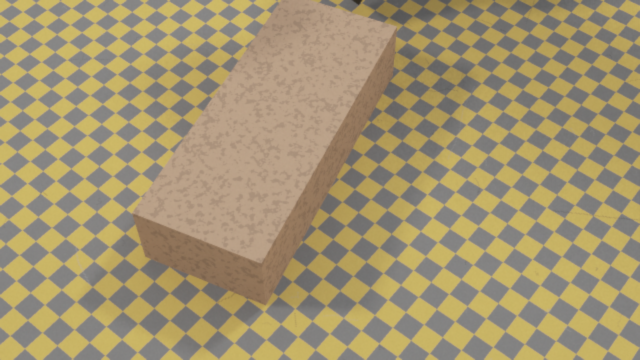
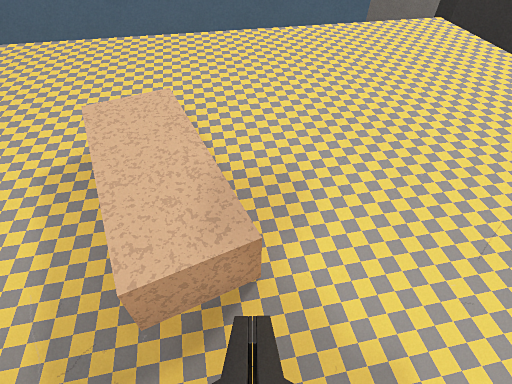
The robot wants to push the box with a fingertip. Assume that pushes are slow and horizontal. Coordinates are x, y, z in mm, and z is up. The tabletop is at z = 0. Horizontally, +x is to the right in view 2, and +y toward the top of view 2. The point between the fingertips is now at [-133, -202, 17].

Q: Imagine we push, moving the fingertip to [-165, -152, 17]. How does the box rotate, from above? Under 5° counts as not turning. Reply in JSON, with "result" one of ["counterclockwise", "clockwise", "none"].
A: {"result": "none"}

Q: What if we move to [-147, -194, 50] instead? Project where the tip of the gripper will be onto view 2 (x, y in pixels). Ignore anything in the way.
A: [209, 273]

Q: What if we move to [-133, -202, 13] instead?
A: [252, 340]

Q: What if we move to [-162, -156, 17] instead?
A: [193, 236]
